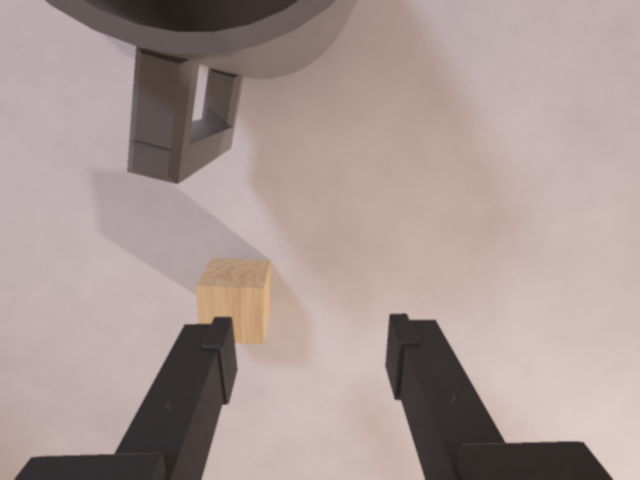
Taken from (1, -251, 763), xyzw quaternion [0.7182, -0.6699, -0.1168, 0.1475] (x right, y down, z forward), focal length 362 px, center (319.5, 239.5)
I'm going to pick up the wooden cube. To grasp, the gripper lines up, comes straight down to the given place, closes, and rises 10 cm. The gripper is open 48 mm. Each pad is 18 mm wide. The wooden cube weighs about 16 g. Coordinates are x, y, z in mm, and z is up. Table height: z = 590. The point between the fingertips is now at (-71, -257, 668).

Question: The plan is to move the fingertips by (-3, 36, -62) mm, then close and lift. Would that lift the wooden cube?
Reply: Yes

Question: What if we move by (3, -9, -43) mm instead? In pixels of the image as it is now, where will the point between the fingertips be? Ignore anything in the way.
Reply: (333, 274)

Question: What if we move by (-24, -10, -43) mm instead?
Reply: (329, 326)

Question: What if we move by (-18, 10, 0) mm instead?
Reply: (277, 385)

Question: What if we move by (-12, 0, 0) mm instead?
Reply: (308, 373)
